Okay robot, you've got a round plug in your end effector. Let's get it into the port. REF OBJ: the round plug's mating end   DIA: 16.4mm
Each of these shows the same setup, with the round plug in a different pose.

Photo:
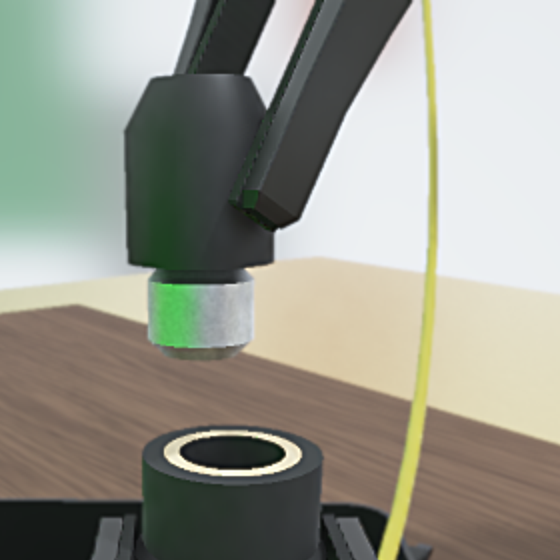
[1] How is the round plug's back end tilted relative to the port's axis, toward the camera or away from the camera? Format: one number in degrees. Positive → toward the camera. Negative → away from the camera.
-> -2
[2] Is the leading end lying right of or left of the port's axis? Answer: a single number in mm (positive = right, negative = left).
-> -5.2
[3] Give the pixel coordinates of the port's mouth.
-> [232, 452]
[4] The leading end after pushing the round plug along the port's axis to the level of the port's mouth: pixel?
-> [200, 446]
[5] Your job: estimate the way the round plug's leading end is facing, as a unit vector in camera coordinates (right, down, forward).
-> [0.01, 0.95, 0.32]
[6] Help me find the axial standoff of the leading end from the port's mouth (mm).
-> 15.3

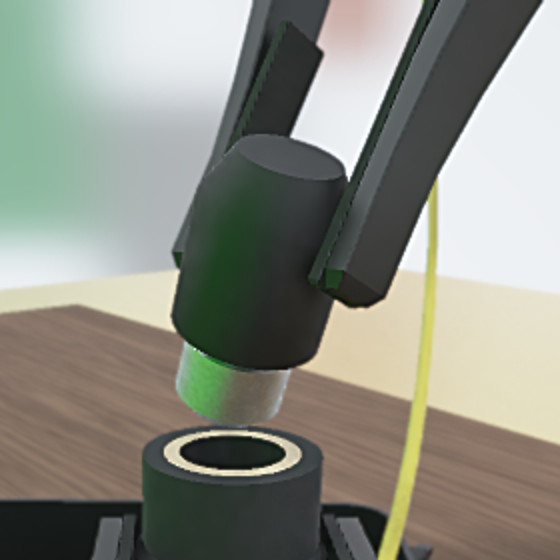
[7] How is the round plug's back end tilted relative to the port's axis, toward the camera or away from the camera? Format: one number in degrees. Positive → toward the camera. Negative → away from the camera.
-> +17
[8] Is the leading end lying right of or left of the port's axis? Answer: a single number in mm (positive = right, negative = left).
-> -1.4
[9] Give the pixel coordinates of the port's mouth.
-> [232, 452]
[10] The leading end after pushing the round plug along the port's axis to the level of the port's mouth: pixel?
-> [223, 454]
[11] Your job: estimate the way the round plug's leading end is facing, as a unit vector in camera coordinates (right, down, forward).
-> [-0.19, 0.76, 0.62]
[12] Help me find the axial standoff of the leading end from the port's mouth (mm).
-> 8.0

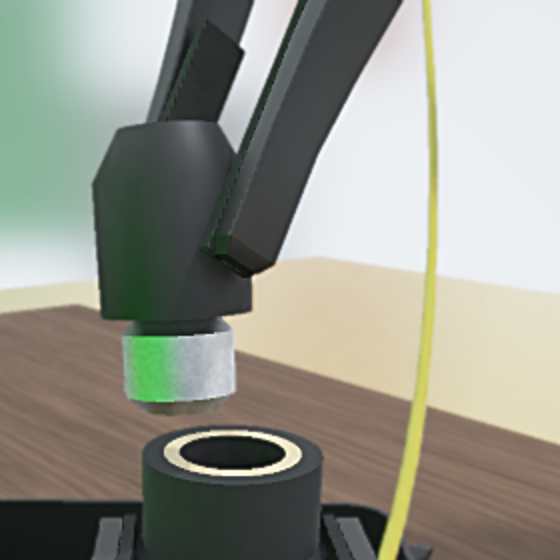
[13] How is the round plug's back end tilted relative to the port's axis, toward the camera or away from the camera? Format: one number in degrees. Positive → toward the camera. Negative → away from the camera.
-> -7
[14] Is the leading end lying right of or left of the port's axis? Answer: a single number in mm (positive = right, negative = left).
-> -8.0
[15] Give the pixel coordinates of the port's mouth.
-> [232, 452]
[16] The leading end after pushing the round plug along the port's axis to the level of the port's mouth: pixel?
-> [181, 464]
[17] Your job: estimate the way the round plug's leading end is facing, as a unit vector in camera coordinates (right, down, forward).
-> [0.05, 0.97, 0.25]
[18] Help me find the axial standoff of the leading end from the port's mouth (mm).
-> 9.0

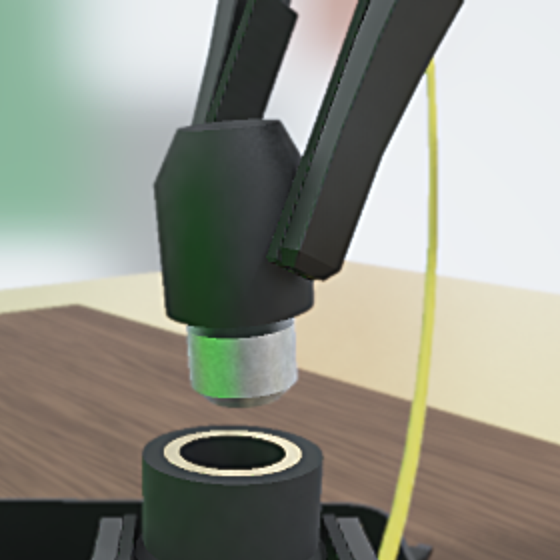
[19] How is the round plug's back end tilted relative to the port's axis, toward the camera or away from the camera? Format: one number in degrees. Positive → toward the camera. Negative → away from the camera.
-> +4
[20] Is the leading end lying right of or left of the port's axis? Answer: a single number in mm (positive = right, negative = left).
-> +1.7
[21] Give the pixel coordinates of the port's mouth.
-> [232, 452]
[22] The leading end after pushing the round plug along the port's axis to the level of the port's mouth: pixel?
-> [243, 451]
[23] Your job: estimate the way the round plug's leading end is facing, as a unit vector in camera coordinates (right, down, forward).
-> [0.08, 0.91, 0.42]
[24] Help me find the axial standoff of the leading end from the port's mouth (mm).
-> 9.3

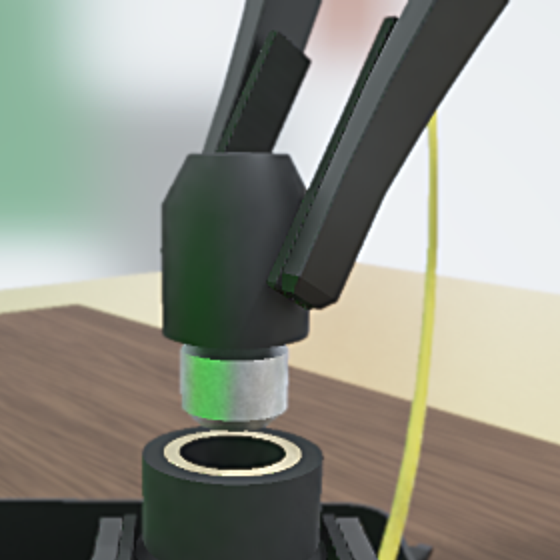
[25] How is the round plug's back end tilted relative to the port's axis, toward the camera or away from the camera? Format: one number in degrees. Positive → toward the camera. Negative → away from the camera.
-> 0
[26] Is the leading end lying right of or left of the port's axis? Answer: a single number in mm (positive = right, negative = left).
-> +0.1
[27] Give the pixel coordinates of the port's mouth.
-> [232, 452]
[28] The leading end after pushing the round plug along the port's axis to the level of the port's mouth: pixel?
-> [232, 451]
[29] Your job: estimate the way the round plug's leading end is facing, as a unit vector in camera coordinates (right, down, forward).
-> [0.00, 0.94, 0.35]
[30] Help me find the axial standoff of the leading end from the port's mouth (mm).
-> 5.2

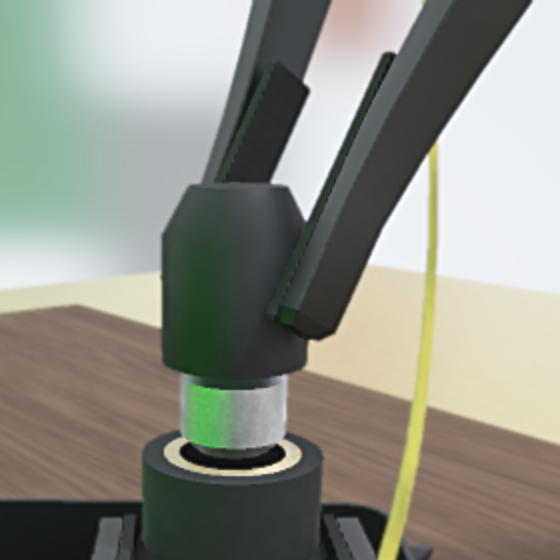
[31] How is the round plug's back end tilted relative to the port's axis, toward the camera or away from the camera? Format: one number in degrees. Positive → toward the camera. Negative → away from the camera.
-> 0
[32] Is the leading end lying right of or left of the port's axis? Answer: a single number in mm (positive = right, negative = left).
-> 0.0
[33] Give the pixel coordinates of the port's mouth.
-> [232, 452]
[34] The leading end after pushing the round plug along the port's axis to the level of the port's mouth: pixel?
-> [232, 452]
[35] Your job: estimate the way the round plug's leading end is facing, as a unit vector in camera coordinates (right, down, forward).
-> [0.00, 0.93, 0.36]
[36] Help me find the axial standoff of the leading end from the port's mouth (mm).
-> 0.9

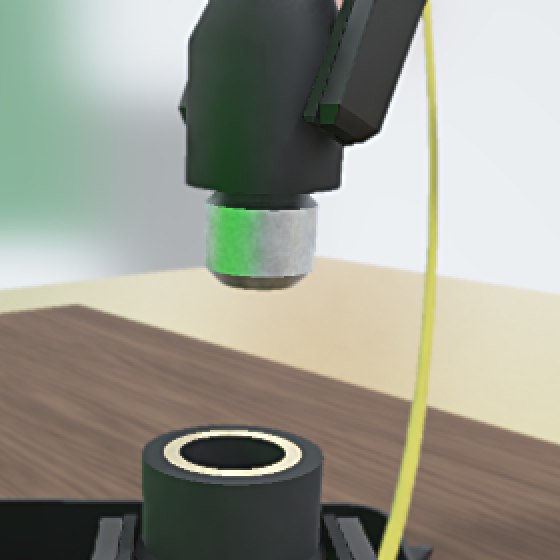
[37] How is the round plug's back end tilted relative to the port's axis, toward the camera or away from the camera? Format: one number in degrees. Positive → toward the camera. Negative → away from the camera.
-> +3
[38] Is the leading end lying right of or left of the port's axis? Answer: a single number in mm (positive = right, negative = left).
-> +3.3
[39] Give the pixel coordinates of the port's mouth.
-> [232, 452]
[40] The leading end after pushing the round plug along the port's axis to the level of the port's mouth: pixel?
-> [252, 451]
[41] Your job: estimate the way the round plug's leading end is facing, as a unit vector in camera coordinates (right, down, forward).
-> [-0.02, 0.92, 0.40]
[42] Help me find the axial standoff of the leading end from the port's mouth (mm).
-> 26.8
